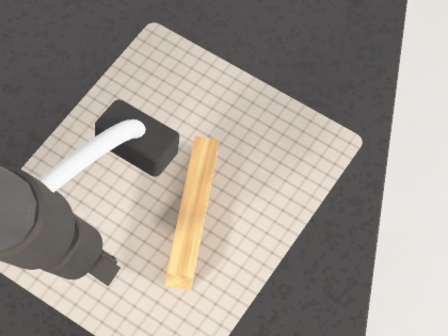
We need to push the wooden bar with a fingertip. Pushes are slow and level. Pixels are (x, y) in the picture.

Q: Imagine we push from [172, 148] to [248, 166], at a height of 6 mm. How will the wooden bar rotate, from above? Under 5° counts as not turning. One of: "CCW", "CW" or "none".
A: CW
